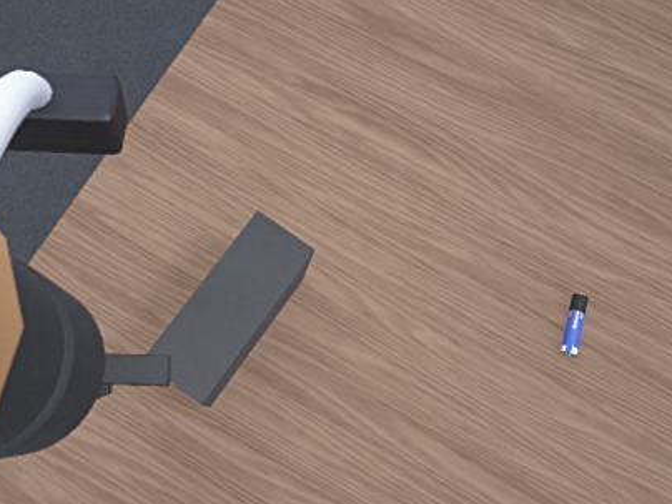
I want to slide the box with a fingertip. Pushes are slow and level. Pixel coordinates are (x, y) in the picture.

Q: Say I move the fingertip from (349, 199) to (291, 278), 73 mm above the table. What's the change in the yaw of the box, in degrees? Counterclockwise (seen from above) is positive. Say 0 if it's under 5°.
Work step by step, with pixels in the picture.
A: In the picture, it goes mostly down.
The center of mass is at (232, 315). Projected to the push's height, it's at (231, 306).
The push's line passes right of the center of mass.
Pushing down, right of the center of mass, turns it clockwise.
Answer: -8
